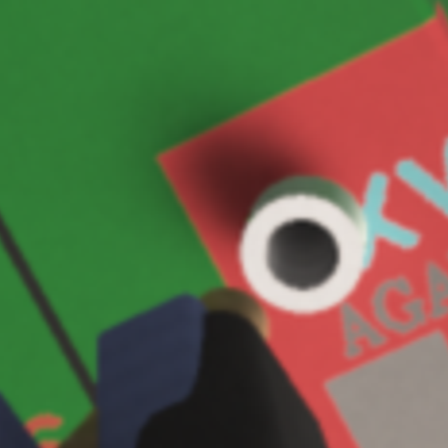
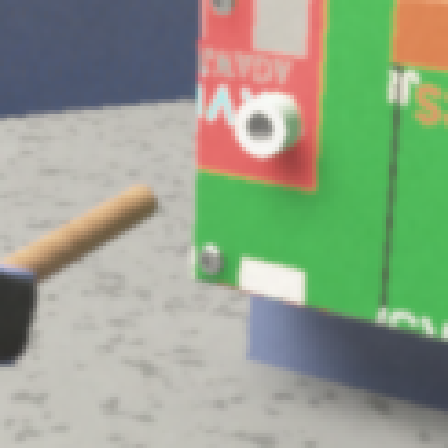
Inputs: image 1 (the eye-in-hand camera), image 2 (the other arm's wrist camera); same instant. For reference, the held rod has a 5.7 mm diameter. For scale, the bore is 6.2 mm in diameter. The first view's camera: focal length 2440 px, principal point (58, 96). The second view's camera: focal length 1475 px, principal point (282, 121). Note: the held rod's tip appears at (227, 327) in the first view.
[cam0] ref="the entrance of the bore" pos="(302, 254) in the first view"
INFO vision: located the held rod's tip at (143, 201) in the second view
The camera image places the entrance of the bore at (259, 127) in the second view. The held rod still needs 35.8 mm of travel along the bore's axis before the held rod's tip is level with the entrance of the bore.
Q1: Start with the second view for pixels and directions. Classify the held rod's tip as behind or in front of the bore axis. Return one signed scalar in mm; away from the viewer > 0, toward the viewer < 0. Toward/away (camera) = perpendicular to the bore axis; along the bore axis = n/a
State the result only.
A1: 2.6
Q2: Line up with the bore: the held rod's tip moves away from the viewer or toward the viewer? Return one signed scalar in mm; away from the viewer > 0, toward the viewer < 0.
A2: -2.6
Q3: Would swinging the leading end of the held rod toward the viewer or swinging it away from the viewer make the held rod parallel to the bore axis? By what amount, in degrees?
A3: Away, 4.0°
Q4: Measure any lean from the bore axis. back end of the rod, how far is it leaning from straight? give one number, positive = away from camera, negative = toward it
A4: +4.0°
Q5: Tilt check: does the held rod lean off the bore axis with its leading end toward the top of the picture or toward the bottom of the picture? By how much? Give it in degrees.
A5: Up, 6.6°
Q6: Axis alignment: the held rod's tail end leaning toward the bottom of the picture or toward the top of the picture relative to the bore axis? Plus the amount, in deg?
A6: Down, 6.6°
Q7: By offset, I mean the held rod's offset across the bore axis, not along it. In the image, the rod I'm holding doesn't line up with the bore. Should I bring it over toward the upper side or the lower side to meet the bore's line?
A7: upper
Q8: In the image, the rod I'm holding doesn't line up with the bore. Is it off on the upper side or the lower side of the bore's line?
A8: lower
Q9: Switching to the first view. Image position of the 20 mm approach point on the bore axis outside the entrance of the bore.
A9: (283, 328)
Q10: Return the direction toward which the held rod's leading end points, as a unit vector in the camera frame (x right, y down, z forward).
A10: [0.22, -0.09, 0.97]
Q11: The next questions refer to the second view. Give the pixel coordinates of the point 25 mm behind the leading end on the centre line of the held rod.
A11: (43, 260)
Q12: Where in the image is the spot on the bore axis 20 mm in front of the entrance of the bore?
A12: (199, 148)
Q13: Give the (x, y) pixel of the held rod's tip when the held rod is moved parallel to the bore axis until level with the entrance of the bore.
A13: (257, 158)
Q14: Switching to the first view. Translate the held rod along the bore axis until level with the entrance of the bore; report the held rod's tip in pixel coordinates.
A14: (270, 194)
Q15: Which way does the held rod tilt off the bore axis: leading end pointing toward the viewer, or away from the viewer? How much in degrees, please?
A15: Unclear from this view: somewhere between 32.0° toward and 15.0° away. A closer look or another angle would help.
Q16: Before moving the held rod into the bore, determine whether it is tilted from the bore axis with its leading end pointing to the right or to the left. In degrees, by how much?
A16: Hard to tell from this view: probably between 30.0° left and 16.0° right. I'd look again from closer, or from another side.
